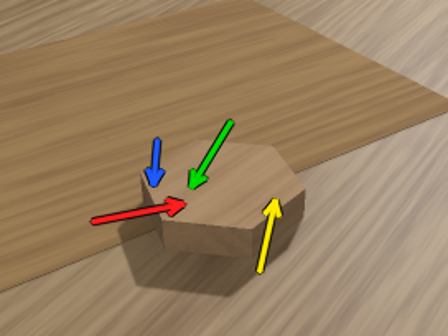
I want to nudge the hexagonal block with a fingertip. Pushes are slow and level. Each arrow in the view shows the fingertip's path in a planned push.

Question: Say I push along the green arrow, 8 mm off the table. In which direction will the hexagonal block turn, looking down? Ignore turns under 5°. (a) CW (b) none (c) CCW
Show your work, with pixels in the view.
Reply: The push goes from (230, 122) to (192, 185).
In the view, it goes mostly down.
The center of mass is at (221, 194).
The push's line passes left of the center of mass.
Pushing down, left of the center of mass, turns it counterclockwise.
Answer: c
